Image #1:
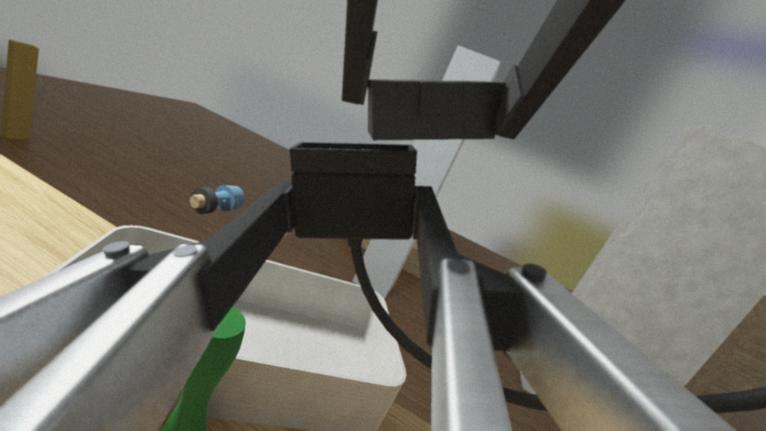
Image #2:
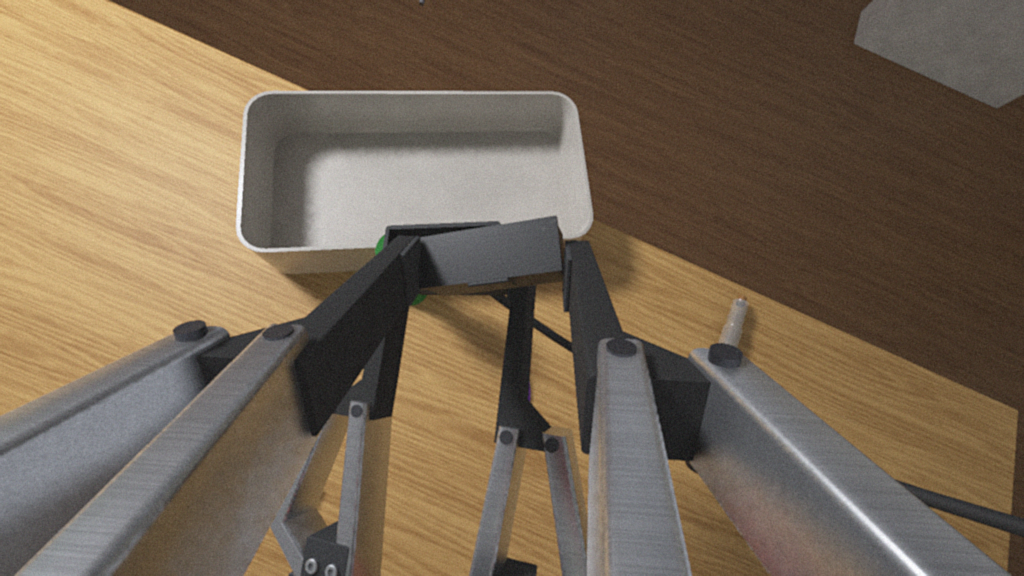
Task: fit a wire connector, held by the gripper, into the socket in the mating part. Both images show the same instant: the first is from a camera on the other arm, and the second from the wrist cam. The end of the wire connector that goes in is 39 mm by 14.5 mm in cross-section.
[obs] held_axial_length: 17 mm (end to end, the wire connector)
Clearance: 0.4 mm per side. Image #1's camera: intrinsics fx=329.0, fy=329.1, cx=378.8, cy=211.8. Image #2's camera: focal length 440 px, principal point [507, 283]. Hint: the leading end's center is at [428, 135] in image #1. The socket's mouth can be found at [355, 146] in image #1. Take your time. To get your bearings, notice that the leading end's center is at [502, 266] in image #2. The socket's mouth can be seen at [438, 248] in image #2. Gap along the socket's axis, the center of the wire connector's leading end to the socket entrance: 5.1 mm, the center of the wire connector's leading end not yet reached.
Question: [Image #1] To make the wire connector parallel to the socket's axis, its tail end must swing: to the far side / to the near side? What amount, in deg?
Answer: 5° to the far side
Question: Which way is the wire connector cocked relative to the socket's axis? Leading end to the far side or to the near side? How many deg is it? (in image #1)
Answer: 5° to the far side
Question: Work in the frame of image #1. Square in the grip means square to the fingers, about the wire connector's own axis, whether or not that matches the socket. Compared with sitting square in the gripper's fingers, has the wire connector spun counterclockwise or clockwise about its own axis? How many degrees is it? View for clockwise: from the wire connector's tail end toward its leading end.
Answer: 7° counterclockwise
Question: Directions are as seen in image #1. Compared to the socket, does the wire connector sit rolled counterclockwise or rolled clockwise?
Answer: Counterclockwise
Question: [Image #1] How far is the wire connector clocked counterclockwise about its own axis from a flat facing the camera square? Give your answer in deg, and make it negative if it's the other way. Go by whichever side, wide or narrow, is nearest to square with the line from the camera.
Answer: 16
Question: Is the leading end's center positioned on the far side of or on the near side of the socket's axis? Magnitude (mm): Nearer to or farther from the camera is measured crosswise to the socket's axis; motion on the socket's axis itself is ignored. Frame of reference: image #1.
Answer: 6.9 mm to the near side
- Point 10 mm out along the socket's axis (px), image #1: [355, 117]
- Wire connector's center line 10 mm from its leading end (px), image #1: [431, 103]
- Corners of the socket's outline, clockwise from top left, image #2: [389, 229], [496, 225], [492, 269], [383, 270]
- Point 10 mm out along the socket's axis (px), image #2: [425, 237]
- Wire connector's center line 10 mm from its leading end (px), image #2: [493, 258]
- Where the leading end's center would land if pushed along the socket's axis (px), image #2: [507, 270]
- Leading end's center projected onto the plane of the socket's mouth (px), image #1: [427, 151]
